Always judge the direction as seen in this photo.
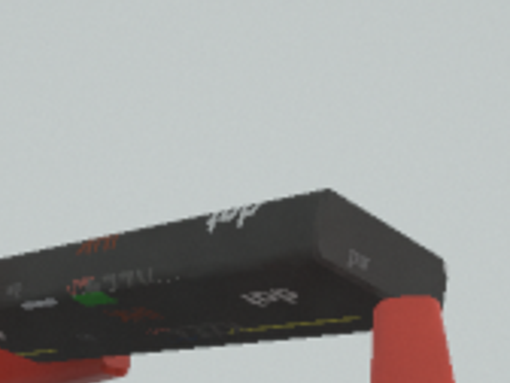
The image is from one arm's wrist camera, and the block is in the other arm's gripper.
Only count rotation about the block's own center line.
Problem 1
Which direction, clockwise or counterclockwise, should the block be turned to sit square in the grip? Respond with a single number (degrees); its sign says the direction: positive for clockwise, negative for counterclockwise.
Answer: -7
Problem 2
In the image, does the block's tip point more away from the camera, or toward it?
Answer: toward
